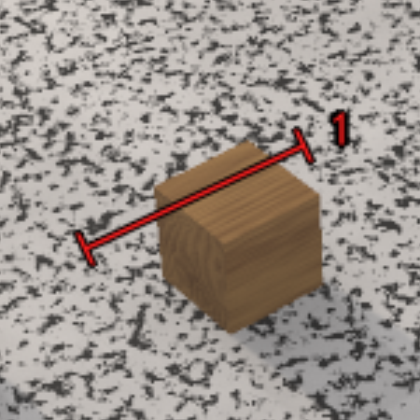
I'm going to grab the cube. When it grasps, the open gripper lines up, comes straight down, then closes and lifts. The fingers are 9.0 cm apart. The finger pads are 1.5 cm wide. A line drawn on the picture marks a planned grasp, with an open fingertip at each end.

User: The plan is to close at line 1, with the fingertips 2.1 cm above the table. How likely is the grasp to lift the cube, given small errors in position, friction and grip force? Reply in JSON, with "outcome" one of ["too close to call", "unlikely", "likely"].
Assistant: {"outcome": "likely"}
